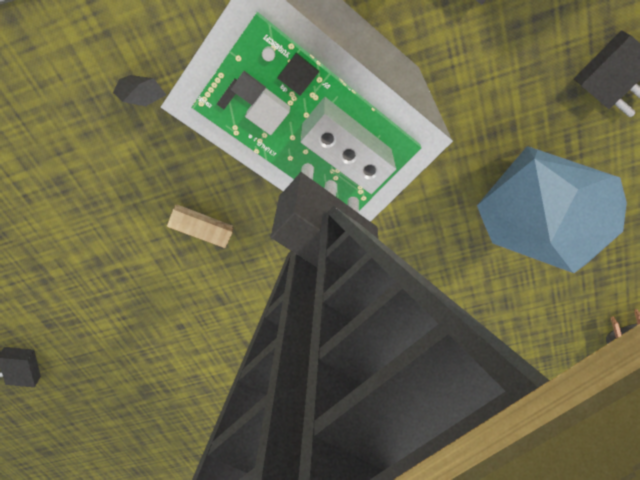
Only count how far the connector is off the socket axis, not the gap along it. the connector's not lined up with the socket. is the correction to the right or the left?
to the right

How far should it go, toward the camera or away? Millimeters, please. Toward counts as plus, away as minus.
+3.1 mm

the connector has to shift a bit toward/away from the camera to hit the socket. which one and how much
toward, 3.1 mm

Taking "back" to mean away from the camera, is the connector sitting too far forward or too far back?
too far back

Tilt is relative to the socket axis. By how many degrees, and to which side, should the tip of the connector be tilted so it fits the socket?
2.3° to the left

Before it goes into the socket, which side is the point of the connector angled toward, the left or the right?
It's angled toward the right.
